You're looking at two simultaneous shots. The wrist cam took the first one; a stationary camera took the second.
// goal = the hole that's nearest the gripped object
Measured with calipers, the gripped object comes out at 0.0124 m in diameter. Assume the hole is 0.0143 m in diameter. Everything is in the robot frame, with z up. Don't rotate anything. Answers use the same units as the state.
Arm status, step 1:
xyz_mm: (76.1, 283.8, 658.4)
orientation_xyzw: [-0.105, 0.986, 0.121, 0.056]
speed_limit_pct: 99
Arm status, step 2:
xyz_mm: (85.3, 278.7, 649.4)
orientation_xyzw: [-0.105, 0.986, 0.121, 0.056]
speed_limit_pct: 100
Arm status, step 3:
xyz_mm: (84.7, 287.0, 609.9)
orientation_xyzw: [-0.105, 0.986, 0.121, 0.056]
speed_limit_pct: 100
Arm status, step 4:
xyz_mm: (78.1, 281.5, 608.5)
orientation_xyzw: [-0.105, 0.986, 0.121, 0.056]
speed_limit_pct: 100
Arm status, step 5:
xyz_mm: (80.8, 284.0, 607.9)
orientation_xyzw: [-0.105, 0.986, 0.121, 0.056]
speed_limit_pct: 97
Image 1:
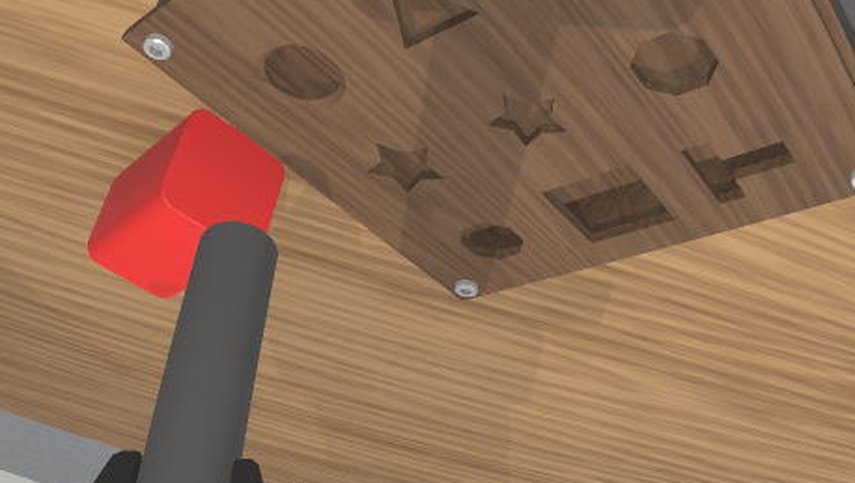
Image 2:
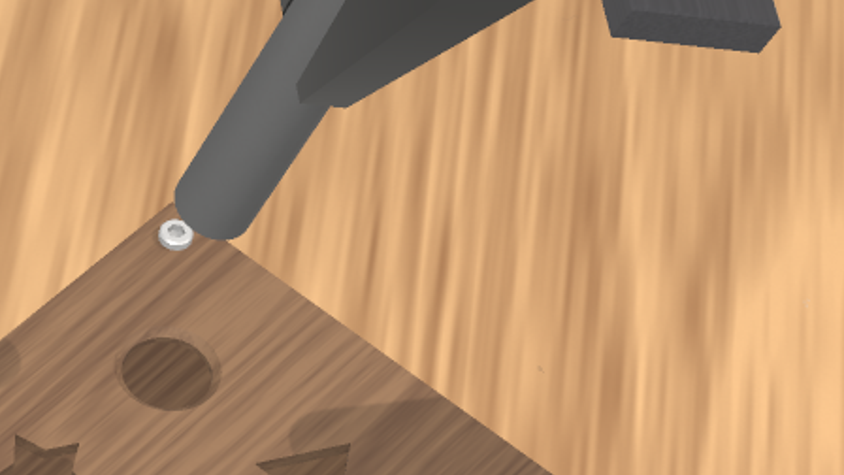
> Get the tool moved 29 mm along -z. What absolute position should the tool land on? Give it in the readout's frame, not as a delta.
(80.8, 284.0, 578.9)

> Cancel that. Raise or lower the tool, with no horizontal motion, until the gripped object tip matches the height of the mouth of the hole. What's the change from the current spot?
(0.0, 0.0, -37.8)
